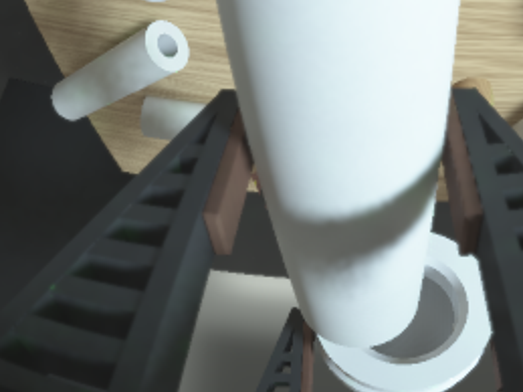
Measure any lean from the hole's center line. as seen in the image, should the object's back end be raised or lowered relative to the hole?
it should be lowered.
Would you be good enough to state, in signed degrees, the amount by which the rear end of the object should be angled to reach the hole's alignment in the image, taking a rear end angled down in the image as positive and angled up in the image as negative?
+7°
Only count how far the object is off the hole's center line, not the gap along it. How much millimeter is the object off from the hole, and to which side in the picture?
11.3 mm to the left
